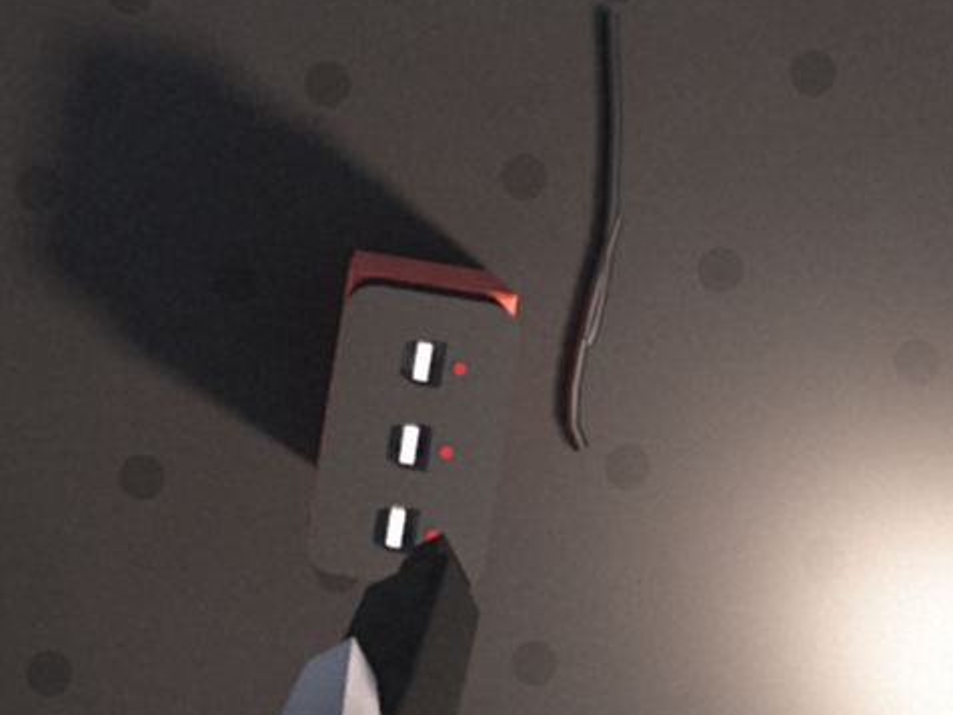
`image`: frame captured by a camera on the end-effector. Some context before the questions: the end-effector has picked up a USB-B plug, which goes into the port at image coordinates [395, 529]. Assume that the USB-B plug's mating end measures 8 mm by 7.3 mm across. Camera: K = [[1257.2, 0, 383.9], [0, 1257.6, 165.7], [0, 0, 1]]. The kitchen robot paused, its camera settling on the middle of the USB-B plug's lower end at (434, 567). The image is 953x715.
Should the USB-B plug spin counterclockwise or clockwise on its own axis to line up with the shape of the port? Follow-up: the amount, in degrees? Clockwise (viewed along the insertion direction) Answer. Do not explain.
Clockwise, 37°

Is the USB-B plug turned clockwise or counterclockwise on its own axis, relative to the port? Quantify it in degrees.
Counterclockwise, 37°

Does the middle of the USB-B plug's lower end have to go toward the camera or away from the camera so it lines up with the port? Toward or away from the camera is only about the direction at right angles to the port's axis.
Away

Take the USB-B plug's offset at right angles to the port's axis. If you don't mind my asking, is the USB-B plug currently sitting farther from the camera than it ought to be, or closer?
closer

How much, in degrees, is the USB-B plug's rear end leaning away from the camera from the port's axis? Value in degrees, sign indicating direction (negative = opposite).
3

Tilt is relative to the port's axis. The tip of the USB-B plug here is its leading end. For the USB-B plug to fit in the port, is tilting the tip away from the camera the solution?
Yes

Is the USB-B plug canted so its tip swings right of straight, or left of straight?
Right

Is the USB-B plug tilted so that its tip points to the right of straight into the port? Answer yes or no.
yes
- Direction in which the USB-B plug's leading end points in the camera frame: [0.17, -0.07, 0.98]
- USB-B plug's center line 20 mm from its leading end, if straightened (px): (440, 619)
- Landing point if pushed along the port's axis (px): (423, 476)
